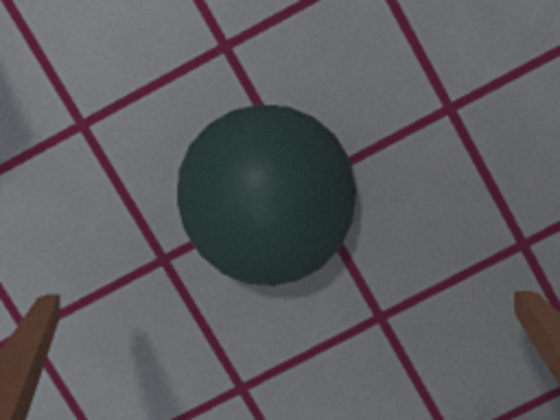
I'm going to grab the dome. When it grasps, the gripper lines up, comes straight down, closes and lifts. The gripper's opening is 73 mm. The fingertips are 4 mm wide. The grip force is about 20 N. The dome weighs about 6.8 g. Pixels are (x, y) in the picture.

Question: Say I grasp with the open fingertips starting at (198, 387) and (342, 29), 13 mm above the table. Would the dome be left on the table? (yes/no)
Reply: yes
